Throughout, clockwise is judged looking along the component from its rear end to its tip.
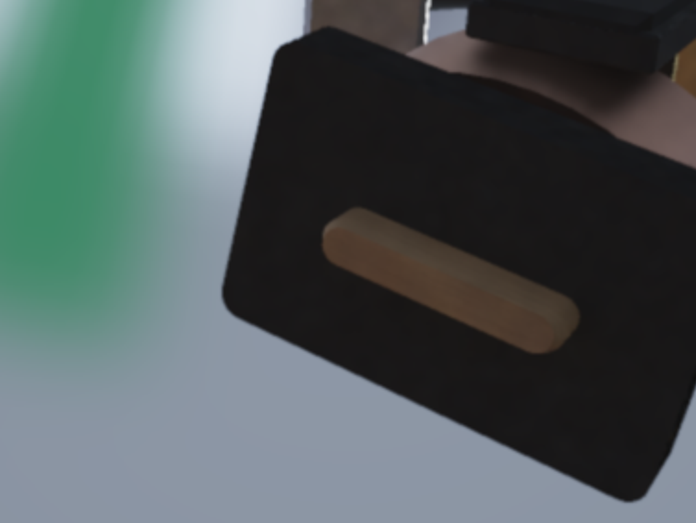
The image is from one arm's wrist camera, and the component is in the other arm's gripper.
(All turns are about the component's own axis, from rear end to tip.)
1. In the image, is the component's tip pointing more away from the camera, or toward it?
Toward

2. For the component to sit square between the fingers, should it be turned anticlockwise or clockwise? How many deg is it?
9.1° clockwise
